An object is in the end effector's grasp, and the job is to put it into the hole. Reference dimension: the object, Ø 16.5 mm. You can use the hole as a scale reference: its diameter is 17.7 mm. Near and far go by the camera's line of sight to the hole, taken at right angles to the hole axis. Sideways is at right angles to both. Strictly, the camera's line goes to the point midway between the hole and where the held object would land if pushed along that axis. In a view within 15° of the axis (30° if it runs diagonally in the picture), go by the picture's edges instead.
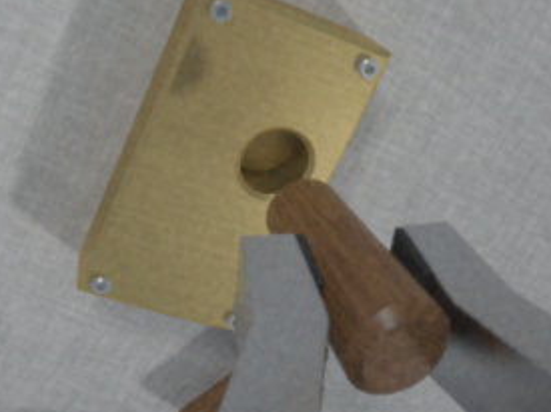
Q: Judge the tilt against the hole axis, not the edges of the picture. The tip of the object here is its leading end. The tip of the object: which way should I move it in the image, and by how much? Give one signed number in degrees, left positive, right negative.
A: -3°
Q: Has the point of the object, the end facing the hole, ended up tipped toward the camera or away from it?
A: Away from it
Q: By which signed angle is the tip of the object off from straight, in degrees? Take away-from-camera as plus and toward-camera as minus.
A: +6°
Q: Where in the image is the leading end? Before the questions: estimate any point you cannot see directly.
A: [301, 211]
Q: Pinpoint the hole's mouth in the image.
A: [276, 165]
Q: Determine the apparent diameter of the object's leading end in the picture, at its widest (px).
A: 58
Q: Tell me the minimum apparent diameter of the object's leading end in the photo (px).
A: 50
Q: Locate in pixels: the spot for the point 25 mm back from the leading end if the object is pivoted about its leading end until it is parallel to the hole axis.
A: [335, 277]
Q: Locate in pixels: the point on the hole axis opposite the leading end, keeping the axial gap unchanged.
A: [301, 211]
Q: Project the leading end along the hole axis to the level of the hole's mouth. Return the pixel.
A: [276, 164]
